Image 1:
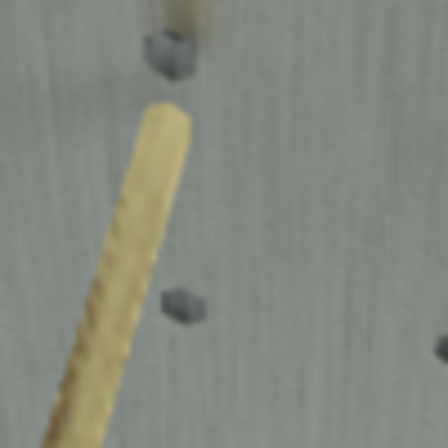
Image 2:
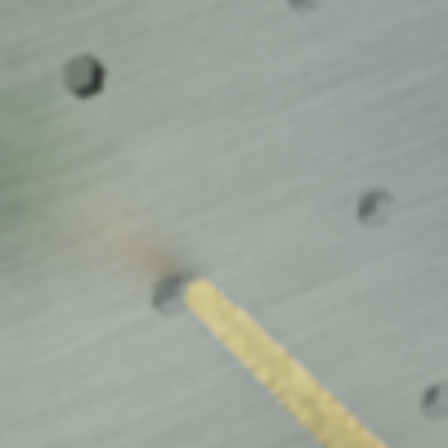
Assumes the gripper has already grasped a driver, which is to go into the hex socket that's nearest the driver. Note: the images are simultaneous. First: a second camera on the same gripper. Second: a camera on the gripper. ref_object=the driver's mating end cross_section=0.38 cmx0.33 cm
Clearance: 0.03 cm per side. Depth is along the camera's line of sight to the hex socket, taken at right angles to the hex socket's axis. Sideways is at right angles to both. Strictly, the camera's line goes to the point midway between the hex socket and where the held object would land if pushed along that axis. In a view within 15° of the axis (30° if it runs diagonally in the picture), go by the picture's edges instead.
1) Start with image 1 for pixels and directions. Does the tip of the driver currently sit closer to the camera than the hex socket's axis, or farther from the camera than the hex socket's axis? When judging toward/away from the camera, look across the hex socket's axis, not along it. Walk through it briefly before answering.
Image 1: leading end at [169, 121], hex socket at [170, 57]
Image 2: leading end at [200, 295], hex socket at [171, 296]
Let g be the gap along the axis, d the offset away from image 1's camera, and s the offset to the right in image 1
s ≈ 0.7 mm
In image 1 it looks 4.3 mm out along the axis: 0.64 g + 0.77 d = 4.3
In image 2 it looks -2.0 mm across the axis (down is positive): -0.79 d - 0.61 s = -2.0
Solving: g = 4.3 mm, d = 2.0 mm
Answer: Farther
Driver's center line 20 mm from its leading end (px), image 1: [112, 310]
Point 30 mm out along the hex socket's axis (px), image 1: [120, 350]
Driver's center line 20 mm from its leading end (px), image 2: [267, 361]
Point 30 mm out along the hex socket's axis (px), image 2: [262, 373]
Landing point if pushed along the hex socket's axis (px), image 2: [188, 285]
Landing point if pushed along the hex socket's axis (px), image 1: [176, 81]
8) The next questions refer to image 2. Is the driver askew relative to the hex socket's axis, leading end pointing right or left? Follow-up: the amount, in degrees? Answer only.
2° left
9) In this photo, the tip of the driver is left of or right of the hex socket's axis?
Right
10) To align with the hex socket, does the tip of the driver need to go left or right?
Left
